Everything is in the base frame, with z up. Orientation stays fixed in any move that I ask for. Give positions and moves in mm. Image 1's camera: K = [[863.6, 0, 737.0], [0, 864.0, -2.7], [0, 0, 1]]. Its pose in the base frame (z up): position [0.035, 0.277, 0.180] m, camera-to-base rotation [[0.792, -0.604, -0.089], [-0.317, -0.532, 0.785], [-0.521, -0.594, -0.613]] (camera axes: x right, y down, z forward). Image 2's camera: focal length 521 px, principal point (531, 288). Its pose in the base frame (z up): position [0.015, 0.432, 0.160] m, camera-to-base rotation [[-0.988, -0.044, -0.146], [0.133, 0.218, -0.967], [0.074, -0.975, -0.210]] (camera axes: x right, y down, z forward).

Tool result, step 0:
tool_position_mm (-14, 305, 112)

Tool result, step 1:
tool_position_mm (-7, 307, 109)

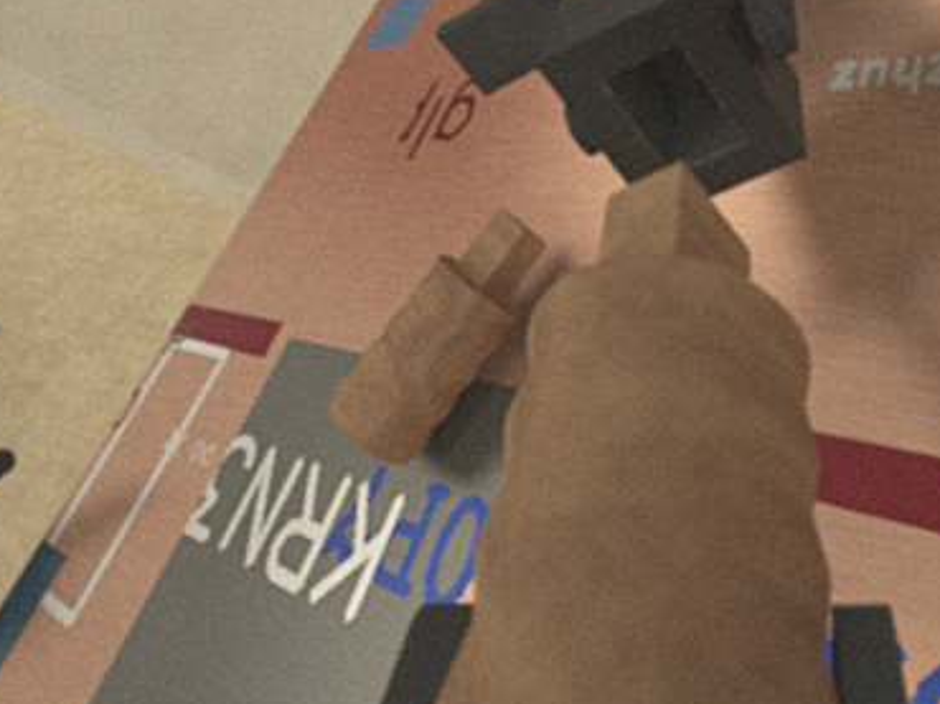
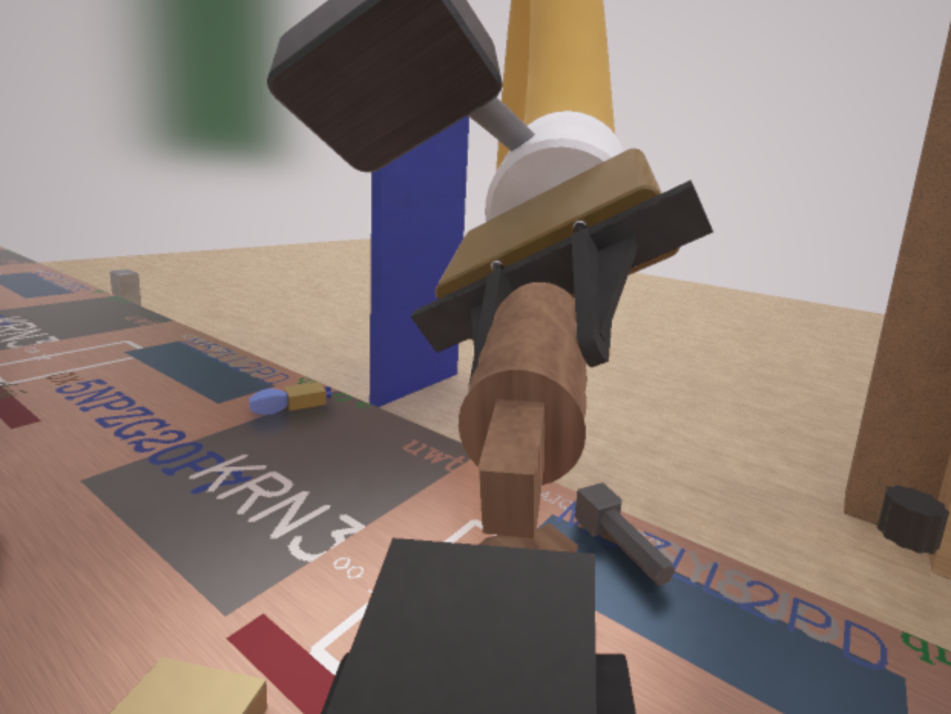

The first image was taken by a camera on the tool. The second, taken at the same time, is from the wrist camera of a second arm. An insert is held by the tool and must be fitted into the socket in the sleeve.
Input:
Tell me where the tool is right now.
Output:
(-7, 307, 109)
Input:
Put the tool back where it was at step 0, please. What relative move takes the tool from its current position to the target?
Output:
(-7, -2, 3)
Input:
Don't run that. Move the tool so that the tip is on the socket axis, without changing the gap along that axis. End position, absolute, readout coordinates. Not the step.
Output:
(-8, 308, 111)
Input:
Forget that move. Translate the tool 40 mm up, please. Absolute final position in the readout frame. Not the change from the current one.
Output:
(-7, 307, 149)
